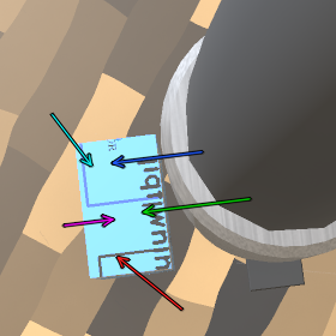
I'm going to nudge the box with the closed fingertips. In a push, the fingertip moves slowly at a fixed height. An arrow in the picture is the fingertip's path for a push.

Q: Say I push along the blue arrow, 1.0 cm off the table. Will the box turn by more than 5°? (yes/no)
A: yes
